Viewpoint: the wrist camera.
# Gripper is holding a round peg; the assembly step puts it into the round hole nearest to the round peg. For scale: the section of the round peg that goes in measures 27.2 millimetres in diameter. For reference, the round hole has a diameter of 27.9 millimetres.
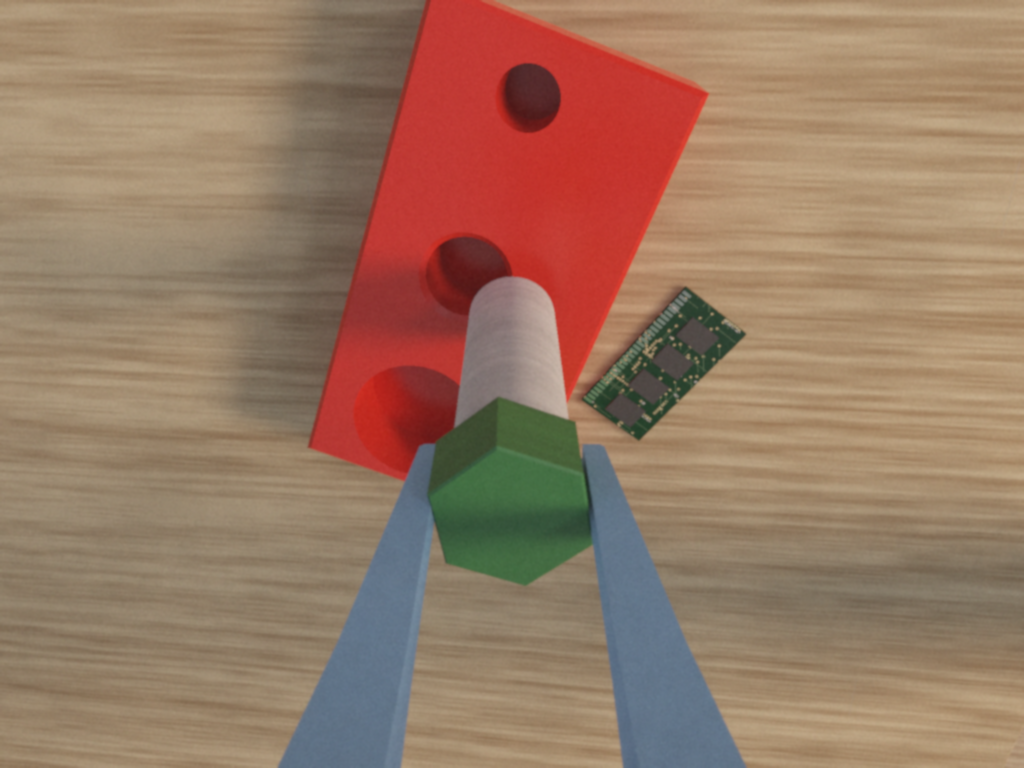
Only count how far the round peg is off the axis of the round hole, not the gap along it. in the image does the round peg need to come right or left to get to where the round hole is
left
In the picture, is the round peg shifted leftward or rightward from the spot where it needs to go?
It's shifted rightward.
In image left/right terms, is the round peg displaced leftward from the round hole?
No
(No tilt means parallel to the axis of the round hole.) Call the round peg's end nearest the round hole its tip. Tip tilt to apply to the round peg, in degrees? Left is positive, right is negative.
-5°
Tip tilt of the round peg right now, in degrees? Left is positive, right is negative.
+5°
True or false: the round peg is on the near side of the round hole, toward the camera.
False
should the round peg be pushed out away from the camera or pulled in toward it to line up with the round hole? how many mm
pulled in toward the camera, 1.6 mm
